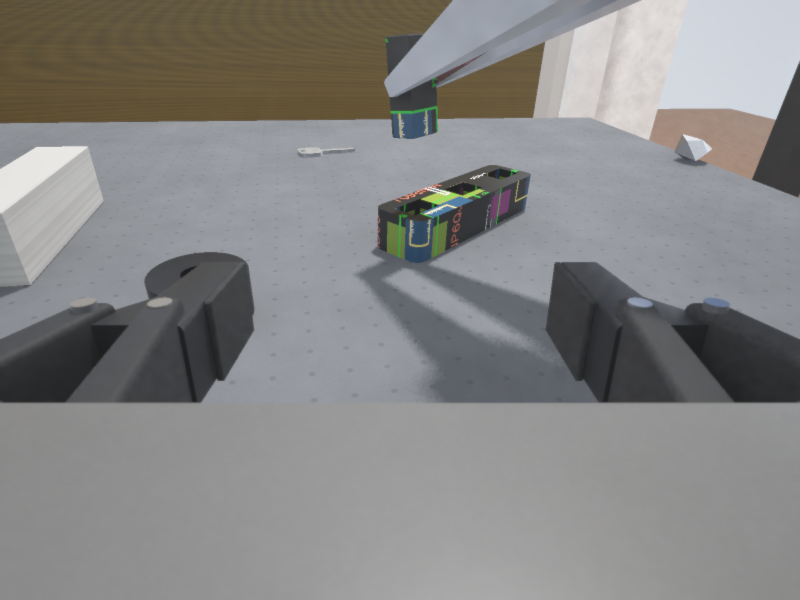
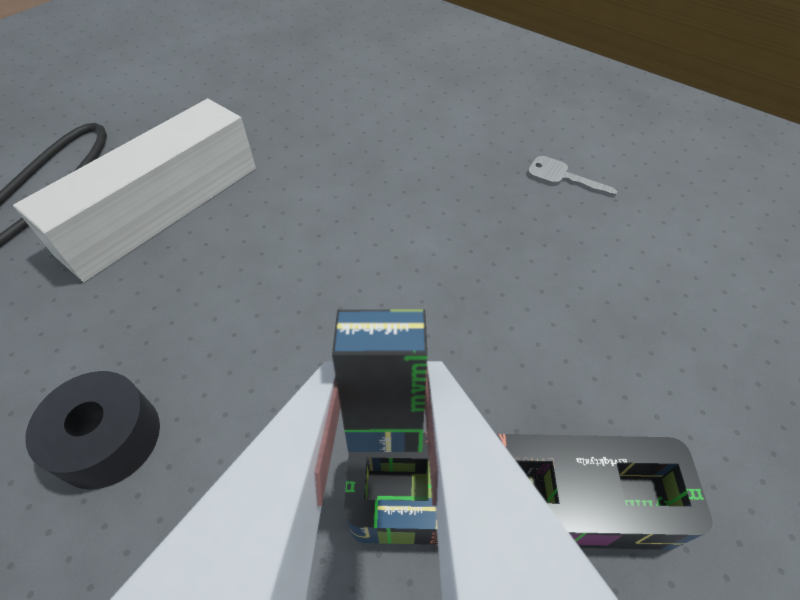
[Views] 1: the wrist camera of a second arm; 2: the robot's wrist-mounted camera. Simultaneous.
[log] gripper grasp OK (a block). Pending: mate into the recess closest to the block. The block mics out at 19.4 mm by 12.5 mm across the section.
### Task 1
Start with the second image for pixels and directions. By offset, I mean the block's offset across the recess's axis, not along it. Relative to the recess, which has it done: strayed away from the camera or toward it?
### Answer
away
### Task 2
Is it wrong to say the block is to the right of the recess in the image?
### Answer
Yes
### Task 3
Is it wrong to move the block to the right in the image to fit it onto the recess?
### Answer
No
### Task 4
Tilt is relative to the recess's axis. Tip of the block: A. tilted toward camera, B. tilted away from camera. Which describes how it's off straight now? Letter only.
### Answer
A
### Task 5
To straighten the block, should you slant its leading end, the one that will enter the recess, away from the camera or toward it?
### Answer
away
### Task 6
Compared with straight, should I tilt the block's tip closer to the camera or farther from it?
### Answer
Farther from the camera.
